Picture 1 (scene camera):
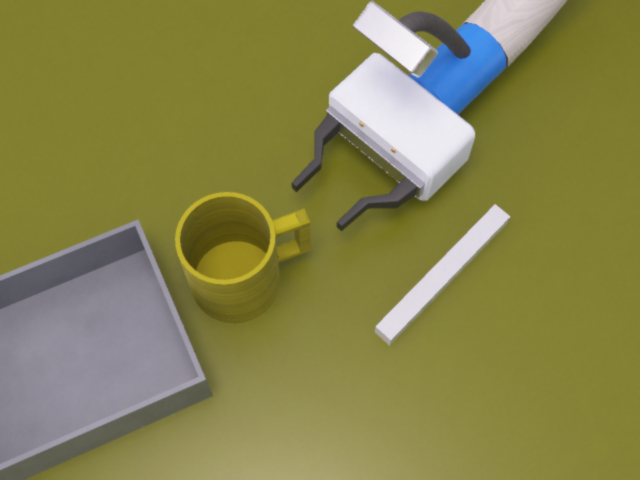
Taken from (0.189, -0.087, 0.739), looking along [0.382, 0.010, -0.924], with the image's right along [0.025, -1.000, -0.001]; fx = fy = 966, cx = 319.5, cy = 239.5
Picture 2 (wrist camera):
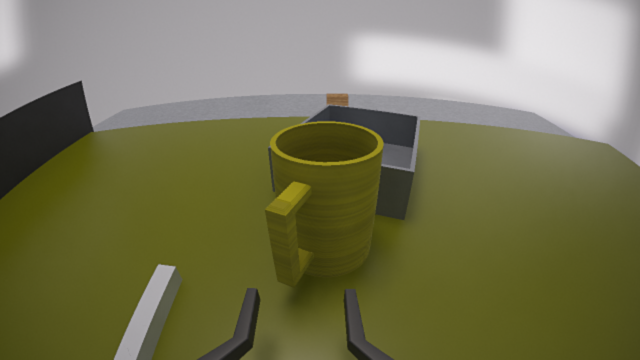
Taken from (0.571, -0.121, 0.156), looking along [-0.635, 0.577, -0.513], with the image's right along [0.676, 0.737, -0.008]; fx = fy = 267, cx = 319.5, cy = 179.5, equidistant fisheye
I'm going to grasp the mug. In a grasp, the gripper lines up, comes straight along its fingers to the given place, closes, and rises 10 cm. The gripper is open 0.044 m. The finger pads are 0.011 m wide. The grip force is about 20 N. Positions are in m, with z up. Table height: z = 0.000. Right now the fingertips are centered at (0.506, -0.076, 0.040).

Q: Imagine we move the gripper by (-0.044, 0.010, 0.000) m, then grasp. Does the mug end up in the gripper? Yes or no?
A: Yes

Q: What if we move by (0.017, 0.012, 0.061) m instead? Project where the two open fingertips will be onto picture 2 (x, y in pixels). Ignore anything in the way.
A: (286, 207) and (409, 205)

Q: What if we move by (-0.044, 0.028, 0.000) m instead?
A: (257, 230) and (324, 230)

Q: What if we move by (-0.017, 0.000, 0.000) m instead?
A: (242, 274) and (320, 276)

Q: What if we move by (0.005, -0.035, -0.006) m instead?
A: (209, 340) and (298, 348)

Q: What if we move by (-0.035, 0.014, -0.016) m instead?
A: (251, 263) and (318, 264)

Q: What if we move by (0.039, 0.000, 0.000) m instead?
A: (307, 346) and (403, 340)

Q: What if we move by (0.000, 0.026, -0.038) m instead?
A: (301, 306) and (367, 304)

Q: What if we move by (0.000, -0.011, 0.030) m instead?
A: (227, 267) and (330, 270)
